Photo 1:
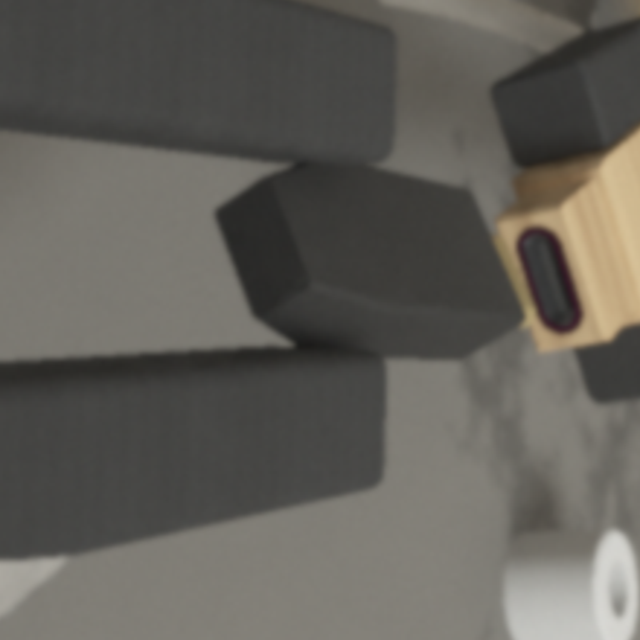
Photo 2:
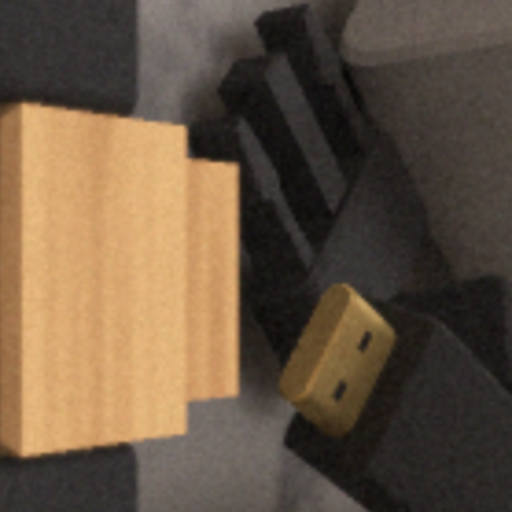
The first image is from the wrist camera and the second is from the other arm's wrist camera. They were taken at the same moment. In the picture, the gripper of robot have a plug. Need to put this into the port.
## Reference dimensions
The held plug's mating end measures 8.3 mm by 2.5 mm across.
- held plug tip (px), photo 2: [315, 340]
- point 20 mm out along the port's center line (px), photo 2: [338, 279]
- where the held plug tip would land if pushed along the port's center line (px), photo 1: [560, 235]
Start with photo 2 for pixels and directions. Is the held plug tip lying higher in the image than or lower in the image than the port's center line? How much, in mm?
3.9 mm lower
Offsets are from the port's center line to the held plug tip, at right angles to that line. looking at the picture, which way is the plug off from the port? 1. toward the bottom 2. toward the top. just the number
1
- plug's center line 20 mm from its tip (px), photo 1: [371, 262]
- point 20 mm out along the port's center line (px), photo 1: [455, 367]
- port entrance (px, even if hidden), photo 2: [186, 279]
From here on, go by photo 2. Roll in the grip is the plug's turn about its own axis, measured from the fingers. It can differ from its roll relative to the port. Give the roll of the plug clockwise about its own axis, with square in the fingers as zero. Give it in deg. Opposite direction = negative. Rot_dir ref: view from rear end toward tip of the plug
-30.0
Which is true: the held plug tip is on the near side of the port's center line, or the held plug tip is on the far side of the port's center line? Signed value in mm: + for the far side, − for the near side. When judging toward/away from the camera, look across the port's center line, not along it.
-2.3
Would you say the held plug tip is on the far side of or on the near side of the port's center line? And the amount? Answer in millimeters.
2.3 mm to the near side
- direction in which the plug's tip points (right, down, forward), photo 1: [0.47, 0.08, 0.88]
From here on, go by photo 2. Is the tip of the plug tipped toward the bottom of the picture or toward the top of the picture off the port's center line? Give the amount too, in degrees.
23.9° up
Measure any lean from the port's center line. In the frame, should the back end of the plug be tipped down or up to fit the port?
up
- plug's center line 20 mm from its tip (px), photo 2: [431, 447]
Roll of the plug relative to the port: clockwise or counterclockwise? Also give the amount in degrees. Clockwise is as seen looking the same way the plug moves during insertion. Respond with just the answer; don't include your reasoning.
17.9° counterclockwise
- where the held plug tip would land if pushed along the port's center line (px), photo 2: [222, 346]
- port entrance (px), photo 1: [549, 280]
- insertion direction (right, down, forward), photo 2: [-0.46, 0.00, -0.89]
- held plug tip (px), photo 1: [508, 281]
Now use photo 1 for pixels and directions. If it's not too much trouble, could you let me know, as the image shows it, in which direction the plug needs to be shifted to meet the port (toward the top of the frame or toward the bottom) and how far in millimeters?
Toward the bottom of the frame, 4.4 mm
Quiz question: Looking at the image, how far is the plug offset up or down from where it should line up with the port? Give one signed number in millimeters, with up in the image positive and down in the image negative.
+4.4 mm
